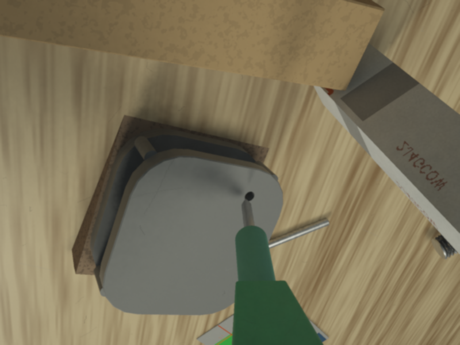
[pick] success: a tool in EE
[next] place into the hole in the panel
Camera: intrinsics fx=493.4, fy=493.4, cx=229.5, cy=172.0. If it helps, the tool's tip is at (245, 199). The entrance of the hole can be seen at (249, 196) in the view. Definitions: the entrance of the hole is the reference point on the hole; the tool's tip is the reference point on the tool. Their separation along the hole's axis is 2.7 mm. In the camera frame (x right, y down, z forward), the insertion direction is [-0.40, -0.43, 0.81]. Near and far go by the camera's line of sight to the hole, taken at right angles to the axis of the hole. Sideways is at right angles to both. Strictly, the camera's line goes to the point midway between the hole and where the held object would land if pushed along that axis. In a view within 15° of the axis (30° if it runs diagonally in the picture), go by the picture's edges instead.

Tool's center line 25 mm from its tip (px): (250, 232)
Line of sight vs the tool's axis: 25°
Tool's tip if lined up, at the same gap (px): (252, 199)
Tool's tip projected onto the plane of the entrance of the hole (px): (242, 195)
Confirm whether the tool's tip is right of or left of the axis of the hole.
Left
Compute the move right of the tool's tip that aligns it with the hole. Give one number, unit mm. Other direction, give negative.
1.8
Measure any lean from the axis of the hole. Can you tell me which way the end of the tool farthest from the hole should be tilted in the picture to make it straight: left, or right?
Right
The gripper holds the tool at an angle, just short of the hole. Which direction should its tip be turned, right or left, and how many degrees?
Left, 14 degrees
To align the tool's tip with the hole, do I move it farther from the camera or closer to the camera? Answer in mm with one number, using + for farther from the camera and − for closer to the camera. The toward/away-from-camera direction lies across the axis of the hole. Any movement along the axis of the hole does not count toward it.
2.5
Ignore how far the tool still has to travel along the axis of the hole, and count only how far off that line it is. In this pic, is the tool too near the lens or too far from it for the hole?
Too near
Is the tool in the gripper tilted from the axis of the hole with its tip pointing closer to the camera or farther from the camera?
Farther
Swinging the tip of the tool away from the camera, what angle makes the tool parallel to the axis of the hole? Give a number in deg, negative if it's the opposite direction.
-19
